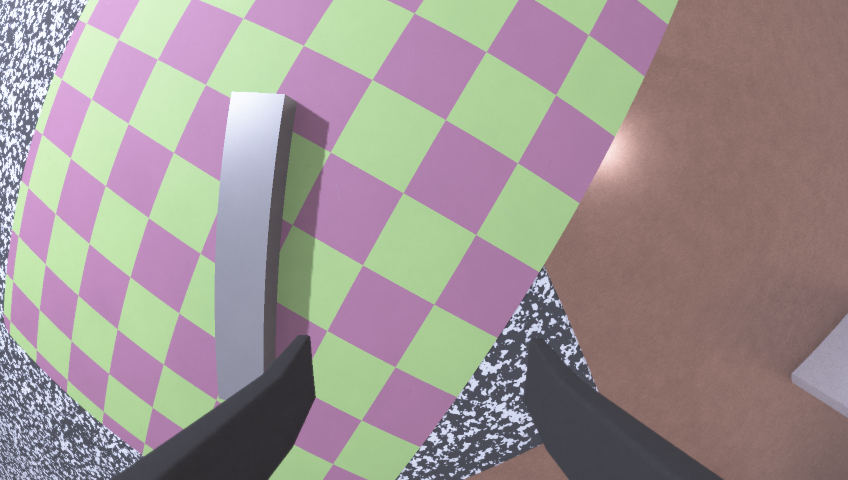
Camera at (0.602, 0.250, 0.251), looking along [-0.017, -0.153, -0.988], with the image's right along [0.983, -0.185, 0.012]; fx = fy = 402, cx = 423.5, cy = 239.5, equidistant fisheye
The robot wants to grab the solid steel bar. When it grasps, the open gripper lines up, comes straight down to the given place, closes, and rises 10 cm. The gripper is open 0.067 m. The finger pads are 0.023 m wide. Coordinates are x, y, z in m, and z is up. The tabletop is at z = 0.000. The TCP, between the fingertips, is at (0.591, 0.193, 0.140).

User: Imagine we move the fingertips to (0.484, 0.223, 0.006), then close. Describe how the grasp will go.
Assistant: It's held firmly, and lifts cleanly.

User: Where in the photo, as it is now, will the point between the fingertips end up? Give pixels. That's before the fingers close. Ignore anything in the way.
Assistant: (251, 255)

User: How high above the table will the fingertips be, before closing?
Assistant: 0.006 m

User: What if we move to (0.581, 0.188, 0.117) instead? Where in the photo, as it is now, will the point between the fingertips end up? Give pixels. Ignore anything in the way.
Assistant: (394, 359)

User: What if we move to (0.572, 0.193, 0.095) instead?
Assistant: (374, 329)

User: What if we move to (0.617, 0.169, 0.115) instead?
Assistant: (496, 383)
